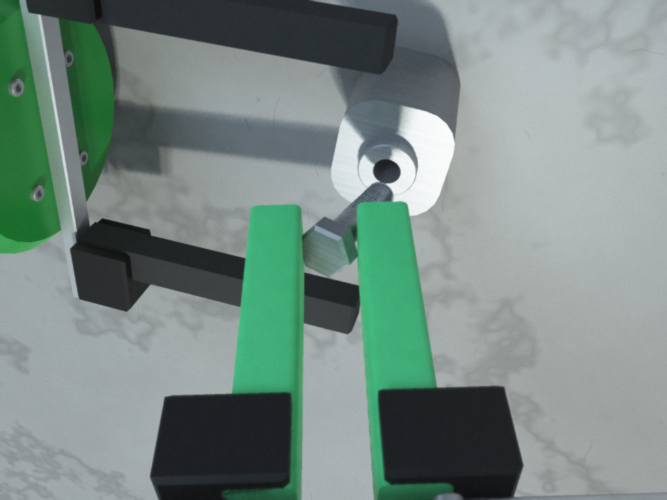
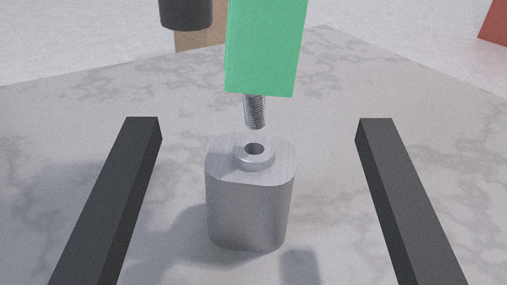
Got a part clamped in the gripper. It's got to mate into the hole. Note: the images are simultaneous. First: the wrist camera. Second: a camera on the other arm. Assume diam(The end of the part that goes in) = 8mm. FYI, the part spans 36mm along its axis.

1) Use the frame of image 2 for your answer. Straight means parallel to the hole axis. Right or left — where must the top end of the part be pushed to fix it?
It must be pushed to the right.
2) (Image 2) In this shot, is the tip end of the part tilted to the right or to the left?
It's tilted to the right.
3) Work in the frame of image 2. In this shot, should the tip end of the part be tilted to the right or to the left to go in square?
It should be tilted to the left.
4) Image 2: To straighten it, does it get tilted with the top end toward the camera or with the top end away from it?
Top away
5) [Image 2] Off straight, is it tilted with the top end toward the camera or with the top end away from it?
Top toward
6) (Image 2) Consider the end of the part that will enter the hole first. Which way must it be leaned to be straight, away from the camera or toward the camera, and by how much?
Toward the camera, 17°
